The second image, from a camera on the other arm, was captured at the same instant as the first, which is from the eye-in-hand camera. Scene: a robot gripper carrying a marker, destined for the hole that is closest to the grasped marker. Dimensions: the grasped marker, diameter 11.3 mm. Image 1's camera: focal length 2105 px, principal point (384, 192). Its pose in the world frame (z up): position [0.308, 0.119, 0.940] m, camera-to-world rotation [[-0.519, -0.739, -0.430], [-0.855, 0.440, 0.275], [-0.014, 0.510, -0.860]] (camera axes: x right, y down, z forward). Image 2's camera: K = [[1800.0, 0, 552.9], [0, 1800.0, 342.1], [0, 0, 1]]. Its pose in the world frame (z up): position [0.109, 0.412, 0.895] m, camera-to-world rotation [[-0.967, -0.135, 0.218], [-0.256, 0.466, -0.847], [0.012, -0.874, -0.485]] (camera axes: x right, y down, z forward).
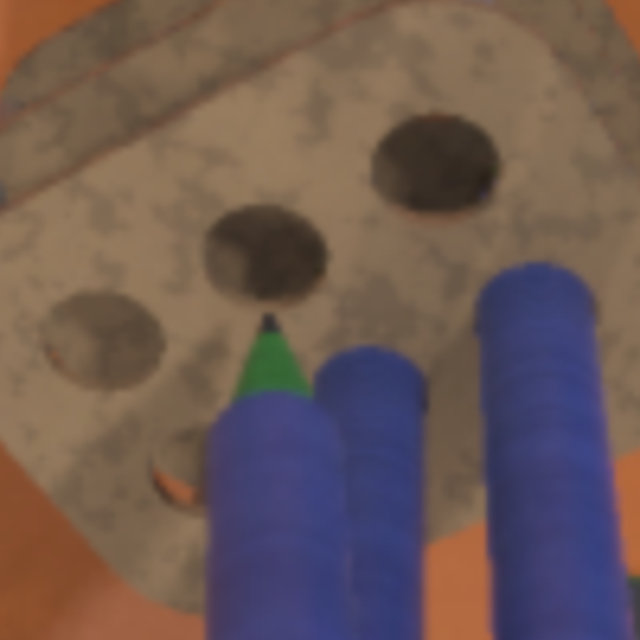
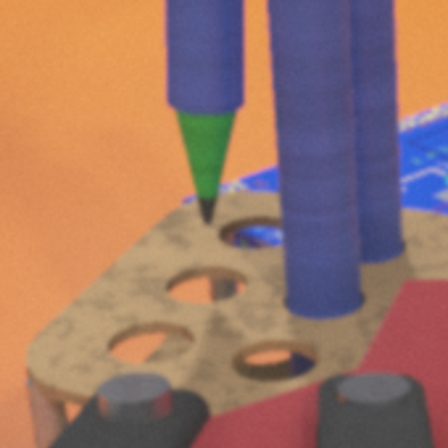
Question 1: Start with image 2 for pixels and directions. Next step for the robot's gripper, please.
Tilt the marker's tail end 4° to the left and 2° nearer to the camera, pivoting on its leading end. Shift the marker 1 mm to the left. Then guide it straight in.
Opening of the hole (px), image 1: (265, 258)
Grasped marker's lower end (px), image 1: (269, 317)
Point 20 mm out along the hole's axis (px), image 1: (251, 380)
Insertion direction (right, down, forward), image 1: [0.01, -0.51, 0.86]
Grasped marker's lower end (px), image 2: (207, 223)
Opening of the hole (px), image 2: (207, 284)
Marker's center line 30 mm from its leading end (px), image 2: (205, 30)
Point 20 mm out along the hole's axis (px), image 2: (196, 164)
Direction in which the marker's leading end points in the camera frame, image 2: [-0.07, 0.90, 0.44]
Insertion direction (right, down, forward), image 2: [-0.01, 0.87, 0.49]
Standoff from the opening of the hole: 10 mm
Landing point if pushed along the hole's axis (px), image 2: (212, 282)
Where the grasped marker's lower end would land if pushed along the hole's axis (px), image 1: (275, 259)
